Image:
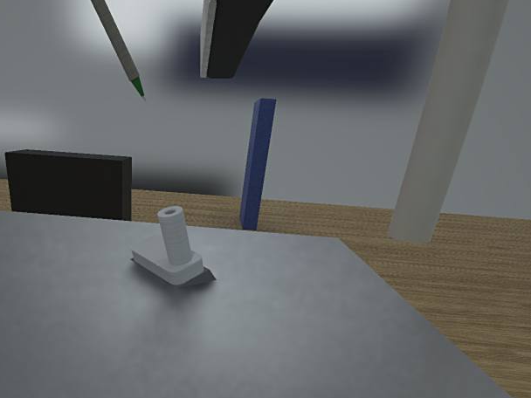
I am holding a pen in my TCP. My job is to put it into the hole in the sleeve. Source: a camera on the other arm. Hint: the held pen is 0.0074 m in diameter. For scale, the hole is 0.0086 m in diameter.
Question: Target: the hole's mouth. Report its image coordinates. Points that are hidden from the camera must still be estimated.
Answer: [169, 211]
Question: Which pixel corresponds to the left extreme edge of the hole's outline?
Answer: [164, 212]
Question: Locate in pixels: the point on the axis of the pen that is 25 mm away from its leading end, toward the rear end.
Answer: [126, 61]
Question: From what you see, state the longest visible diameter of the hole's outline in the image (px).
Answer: 11
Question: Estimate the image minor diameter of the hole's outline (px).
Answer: 4
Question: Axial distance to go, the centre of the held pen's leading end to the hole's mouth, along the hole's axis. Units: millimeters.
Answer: 78 mm
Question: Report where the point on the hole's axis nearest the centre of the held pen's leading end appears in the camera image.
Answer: [145, 101]
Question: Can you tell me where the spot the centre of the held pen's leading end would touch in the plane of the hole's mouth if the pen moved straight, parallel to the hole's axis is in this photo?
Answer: [170, 211]
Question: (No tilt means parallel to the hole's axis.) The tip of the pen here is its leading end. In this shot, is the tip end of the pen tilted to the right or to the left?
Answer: It's tilted to the right.
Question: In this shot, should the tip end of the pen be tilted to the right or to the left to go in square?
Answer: It should be tilted to the left.
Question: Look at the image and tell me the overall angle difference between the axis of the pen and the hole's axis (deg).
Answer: 14
